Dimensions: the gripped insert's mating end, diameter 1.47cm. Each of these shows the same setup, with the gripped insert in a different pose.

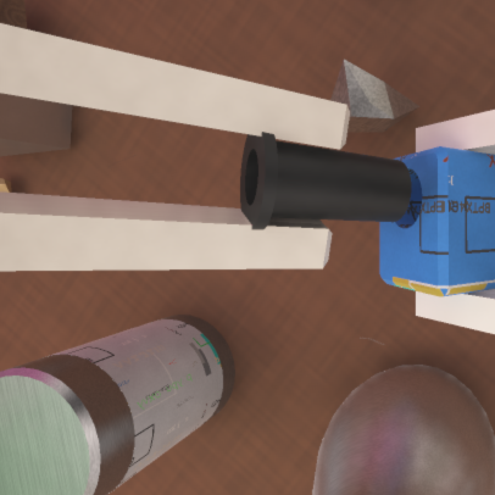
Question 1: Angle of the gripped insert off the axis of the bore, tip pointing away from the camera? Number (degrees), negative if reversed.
0

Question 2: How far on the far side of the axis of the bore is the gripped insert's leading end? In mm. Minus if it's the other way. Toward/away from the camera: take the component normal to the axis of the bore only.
-10

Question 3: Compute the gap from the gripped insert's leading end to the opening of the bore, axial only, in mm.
9 mm

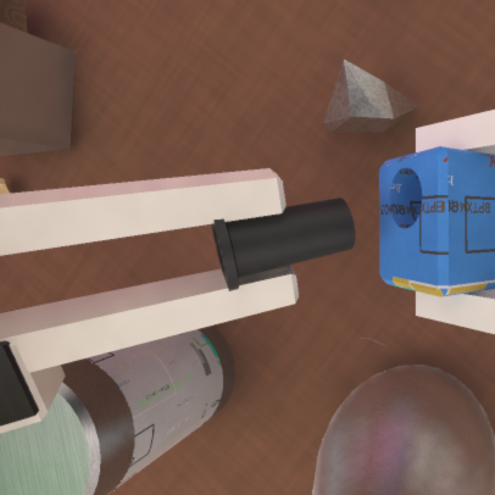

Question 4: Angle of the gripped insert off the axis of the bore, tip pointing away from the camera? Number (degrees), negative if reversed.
-4

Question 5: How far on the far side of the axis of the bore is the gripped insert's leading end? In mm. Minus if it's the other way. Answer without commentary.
12

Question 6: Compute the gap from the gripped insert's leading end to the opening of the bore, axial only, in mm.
12 mm

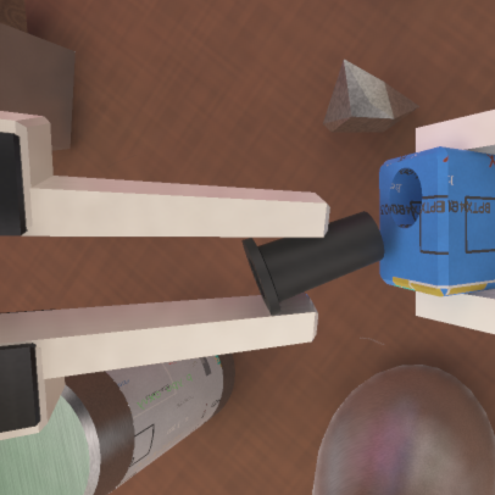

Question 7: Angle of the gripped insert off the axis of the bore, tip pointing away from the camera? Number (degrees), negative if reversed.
-6

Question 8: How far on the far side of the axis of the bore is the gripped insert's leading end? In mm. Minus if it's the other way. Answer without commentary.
9

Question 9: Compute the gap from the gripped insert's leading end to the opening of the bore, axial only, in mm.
5 mm

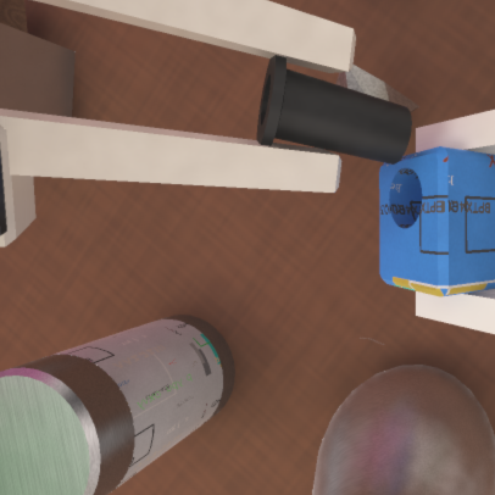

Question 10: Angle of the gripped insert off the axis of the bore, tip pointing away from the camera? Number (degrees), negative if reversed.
-6

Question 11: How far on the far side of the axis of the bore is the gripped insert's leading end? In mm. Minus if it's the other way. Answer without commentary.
-3

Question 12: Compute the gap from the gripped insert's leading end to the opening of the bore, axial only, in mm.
5 mm

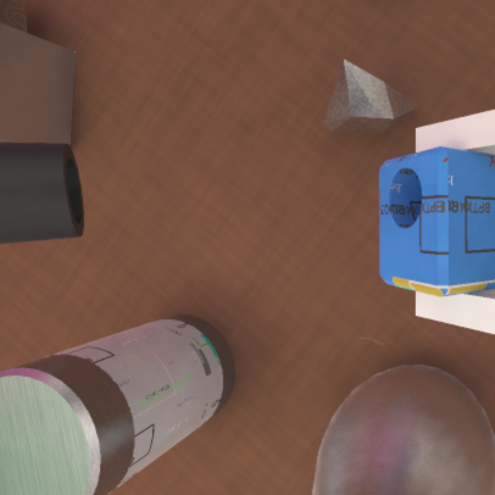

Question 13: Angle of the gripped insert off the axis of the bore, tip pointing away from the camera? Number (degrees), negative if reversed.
-1

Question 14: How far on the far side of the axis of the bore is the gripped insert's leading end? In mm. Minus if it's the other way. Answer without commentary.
-5

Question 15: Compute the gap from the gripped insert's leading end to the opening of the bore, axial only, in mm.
64 mm

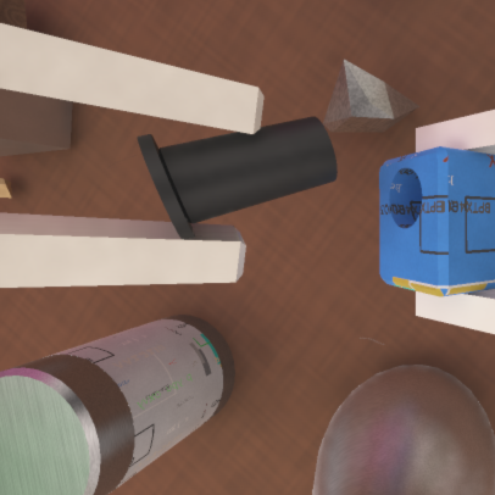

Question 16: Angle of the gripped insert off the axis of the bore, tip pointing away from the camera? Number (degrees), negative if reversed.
-4

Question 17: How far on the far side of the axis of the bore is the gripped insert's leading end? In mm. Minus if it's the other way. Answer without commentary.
-3

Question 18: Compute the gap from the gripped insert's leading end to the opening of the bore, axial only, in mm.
24 mm

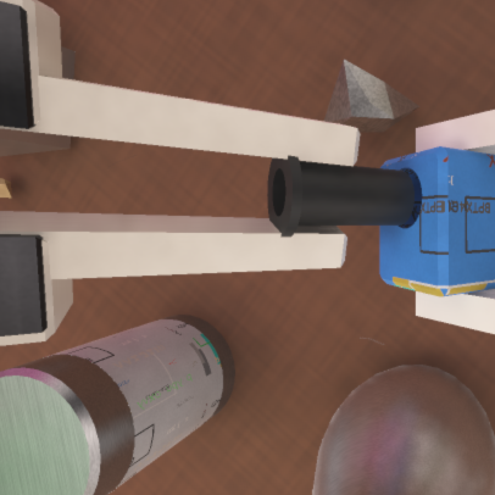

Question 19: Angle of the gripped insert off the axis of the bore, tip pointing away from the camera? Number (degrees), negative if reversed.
0

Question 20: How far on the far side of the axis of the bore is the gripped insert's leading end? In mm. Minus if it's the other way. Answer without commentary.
0

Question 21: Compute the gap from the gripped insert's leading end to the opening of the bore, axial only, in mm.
2 mm

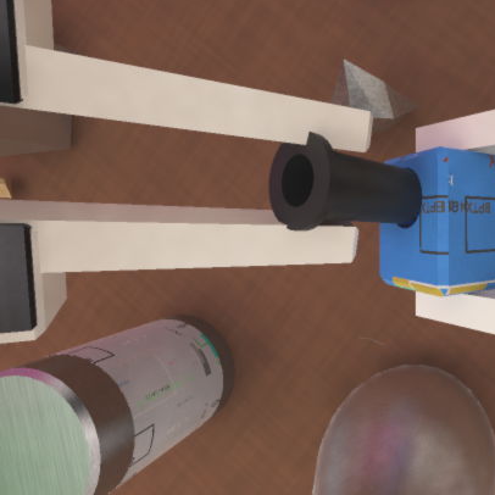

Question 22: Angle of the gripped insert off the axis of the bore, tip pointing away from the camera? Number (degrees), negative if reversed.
17

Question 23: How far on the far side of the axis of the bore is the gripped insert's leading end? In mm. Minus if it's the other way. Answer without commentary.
-2

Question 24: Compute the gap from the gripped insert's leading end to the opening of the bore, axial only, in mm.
3 mm
